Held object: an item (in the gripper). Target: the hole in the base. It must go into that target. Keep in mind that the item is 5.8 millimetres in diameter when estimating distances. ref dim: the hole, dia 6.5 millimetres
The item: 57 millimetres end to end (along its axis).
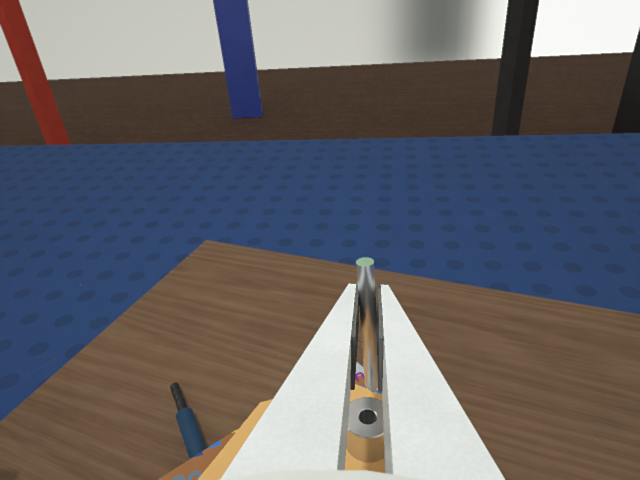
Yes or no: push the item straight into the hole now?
No. Tilt the item's tail end 3° toward the viewer, pivoting on its tip. Move the item 2.2 mm to the left and 10.3 mm toward the viewer. Then slide it straight in.

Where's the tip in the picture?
[372, 390]

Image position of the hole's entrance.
[367, 416]

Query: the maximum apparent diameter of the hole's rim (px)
18

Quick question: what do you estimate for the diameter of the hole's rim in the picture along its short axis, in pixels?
15

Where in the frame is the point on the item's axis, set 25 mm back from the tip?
[369, 339]

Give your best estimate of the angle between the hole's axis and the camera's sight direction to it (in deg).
38

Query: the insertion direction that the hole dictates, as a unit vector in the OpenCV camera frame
[0.07, 0.86, 0.51]

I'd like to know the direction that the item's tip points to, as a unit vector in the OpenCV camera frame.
[0.10, 0.88, 0.46]

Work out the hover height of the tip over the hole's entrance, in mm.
1.9

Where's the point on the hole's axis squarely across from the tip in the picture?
[367, 412]

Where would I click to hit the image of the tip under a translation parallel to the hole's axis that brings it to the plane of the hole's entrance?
[372, 393]
